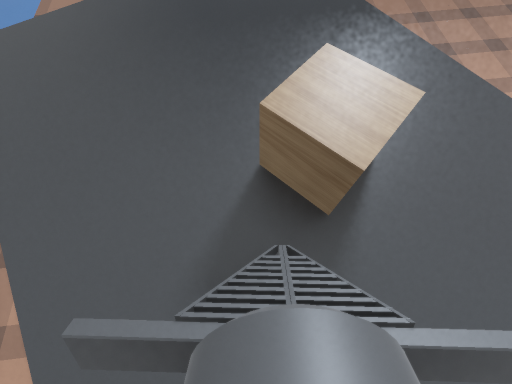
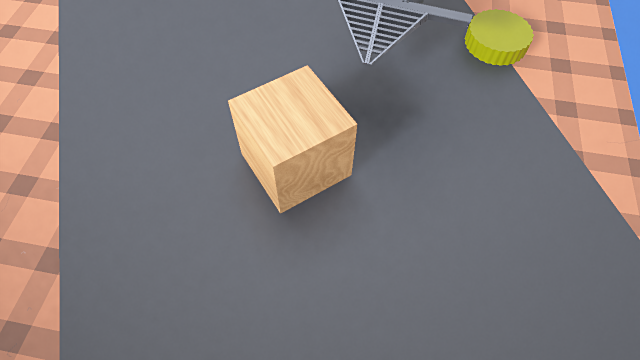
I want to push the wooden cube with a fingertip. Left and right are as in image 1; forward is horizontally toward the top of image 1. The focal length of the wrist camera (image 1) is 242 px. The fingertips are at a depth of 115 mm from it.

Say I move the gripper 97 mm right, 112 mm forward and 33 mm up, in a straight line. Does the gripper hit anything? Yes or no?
Yes

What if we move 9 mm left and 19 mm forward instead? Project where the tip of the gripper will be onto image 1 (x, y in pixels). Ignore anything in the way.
(262, 210)

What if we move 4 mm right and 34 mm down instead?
(284, 259)

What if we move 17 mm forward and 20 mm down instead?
(277, 225)

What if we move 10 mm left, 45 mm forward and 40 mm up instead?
(260, 115)
